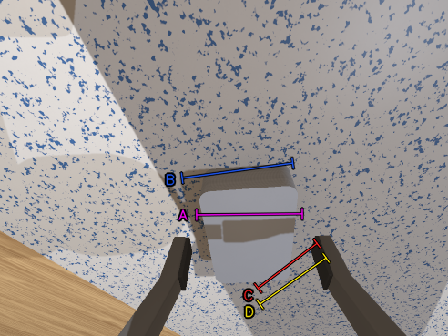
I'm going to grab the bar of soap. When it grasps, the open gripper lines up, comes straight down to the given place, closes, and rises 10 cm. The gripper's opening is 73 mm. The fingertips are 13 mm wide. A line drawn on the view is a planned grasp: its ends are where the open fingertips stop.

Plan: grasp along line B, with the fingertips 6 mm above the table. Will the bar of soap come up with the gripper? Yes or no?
No
